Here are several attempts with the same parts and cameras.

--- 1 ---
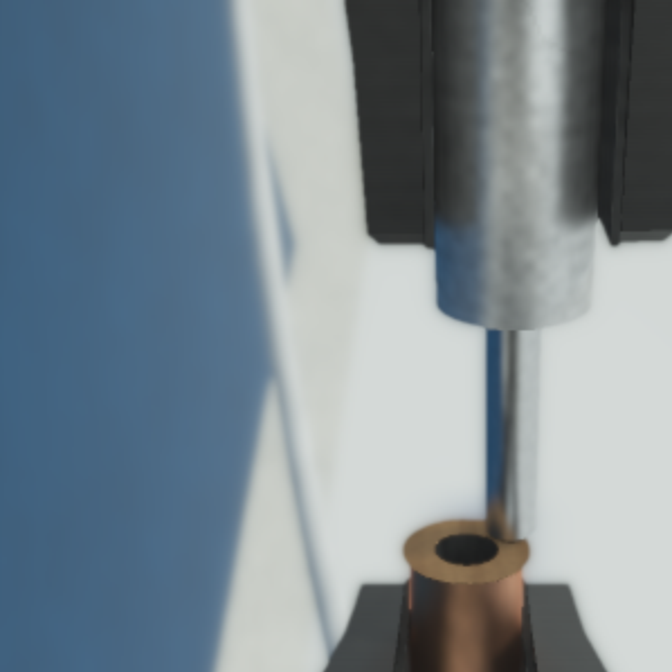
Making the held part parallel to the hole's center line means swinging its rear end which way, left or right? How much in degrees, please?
Right, 0.9 deg
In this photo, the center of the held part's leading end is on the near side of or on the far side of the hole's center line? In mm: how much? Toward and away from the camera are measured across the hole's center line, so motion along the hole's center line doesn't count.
Far side, 2.1 mm
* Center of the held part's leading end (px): (510, 534)
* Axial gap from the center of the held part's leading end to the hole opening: 0.2 mm

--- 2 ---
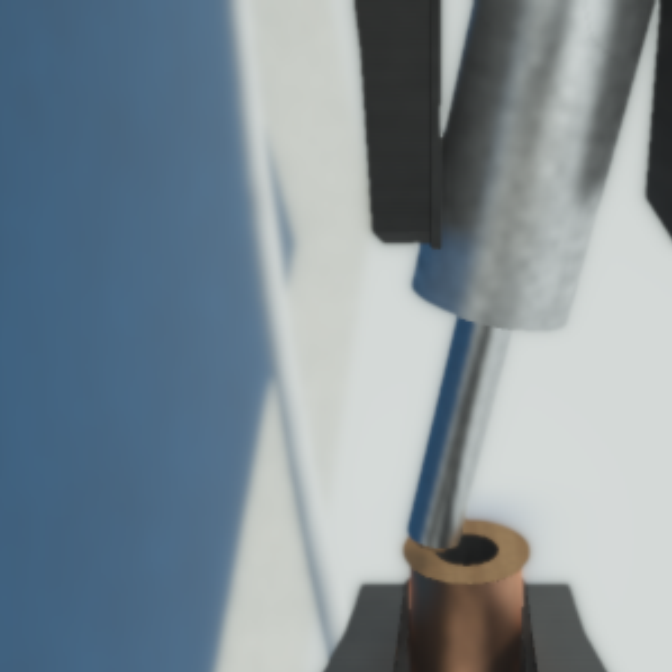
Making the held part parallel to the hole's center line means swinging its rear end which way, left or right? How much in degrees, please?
Left, 12.5 deg
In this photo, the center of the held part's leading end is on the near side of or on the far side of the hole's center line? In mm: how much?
Near side, 1.7 mm
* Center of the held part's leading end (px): (431, 542)
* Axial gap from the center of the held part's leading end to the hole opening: 1.6 mm

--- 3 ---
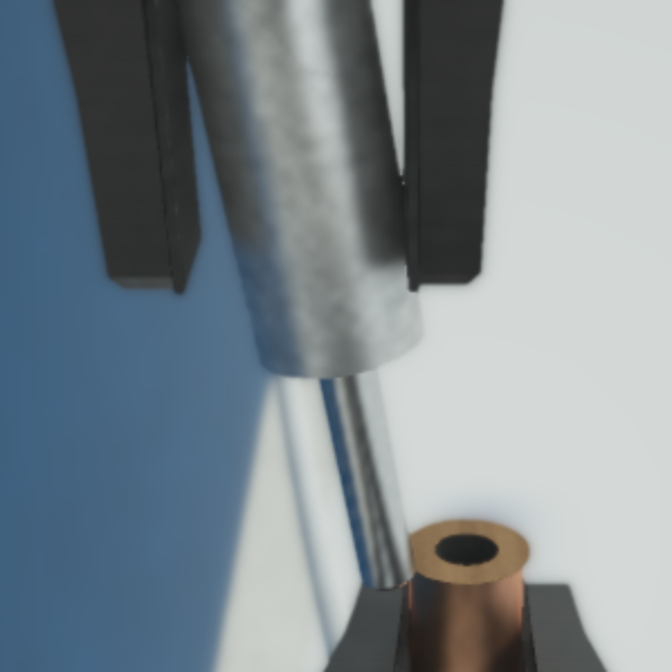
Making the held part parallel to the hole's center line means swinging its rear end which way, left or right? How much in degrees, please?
Right, 8.5 deg
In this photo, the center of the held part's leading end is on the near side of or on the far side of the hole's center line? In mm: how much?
Near side, 4.7 mm
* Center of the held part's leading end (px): (389, 579)
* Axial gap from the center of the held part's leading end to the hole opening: 0.4 mm

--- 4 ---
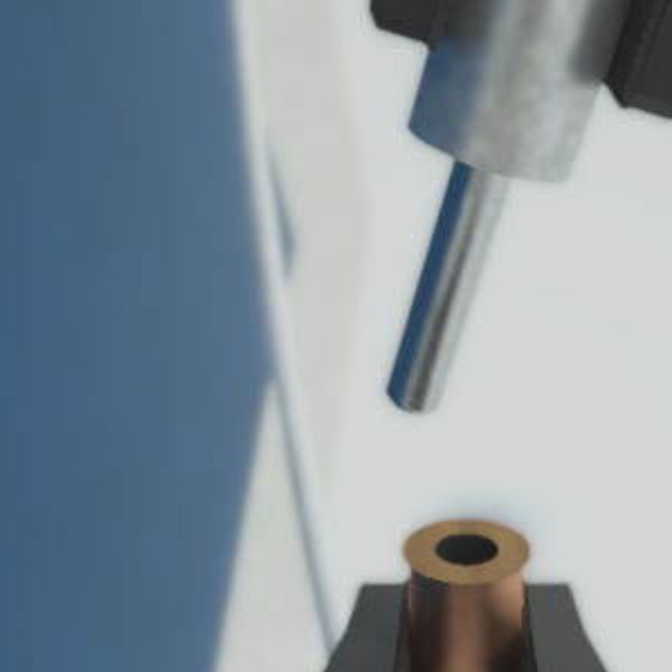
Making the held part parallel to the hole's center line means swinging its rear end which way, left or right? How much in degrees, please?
Left, 16.4 deg
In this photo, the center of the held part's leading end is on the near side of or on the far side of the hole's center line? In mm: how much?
Near side, 0.4 mm
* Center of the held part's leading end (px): (410, 405)
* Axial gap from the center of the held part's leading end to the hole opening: 11.7 mm

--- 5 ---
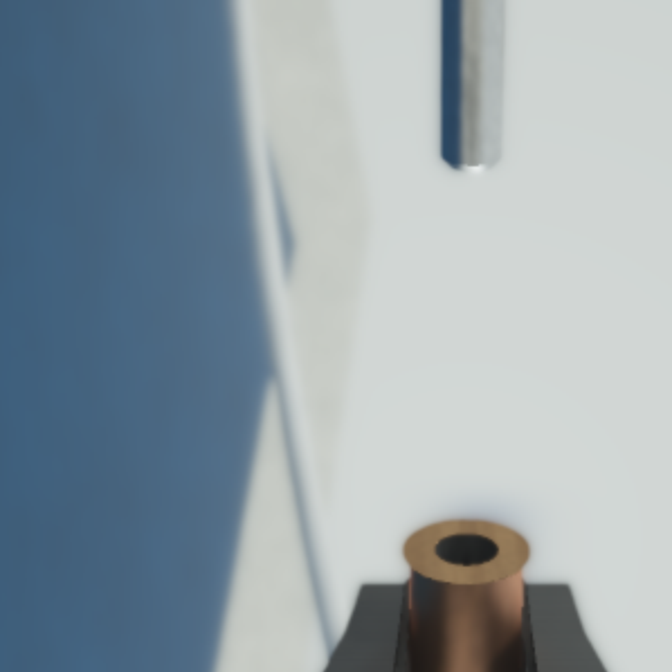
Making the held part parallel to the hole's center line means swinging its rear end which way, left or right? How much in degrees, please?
0.0 deg
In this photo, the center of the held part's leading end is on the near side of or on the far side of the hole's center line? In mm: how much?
0.0 mm
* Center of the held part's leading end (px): (471, 167)
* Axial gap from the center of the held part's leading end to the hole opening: 27.9 mm

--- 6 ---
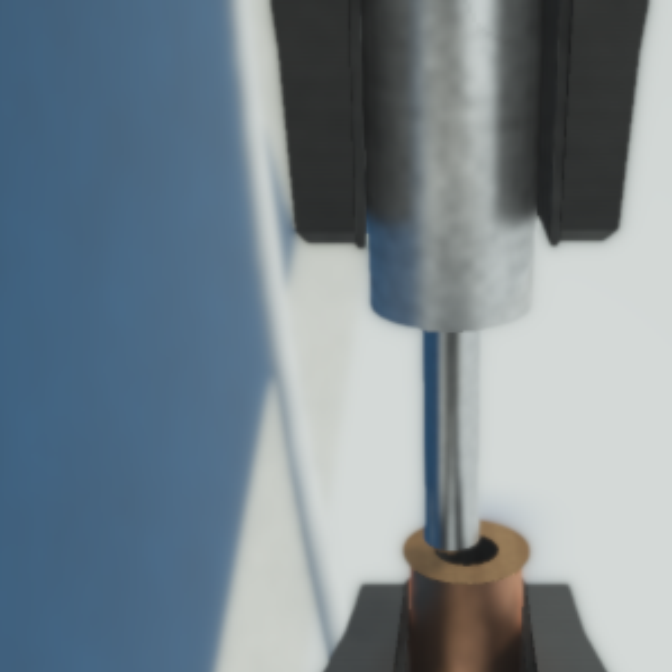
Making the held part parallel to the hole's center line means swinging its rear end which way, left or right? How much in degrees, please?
Right, 0.3 deg
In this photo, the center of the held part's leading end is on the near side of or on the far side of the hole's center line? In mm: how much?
Near side, 1.4 mm
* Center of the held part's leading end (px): (451, 544)
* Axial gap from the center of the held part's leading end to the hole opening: 1.3 mm

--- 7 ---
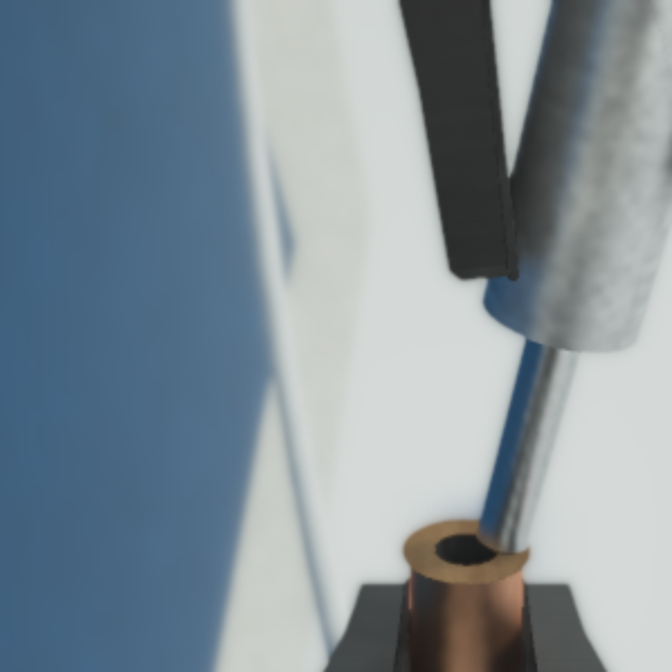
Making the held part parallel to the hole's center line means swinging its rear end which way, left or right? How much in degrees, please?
Left, 11.4 deg
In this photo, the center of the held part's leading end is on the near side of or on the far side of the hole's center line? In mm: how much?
Far side, 0.1 mm
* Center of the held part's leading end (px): (500, 544)
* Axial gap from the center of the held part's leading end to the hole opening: 0.4 mm

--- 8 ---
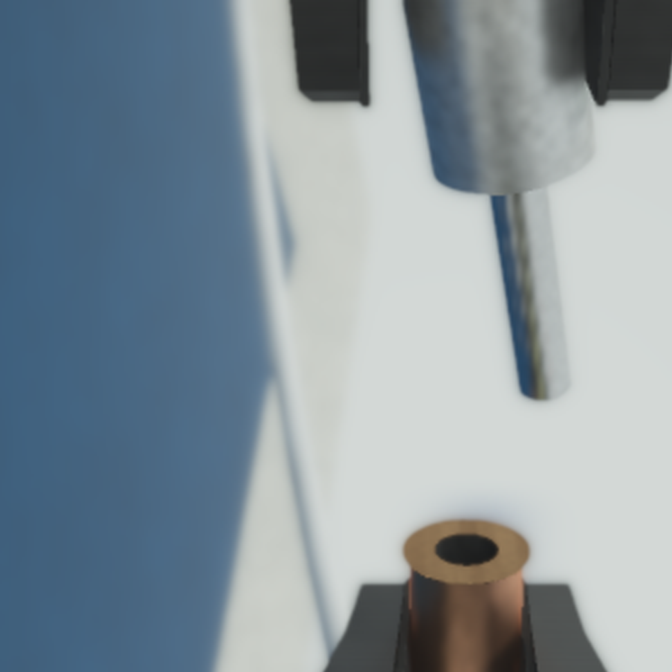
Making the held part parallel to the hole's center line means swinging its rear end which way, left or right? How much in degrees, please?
Right, 9.0 deg
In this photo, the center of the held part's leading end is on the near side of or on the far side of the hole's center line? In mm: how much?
Far side, 5.2 mm
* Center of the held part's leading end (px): (546, 392)
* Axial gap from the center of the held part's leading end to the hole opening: 10.3 mm
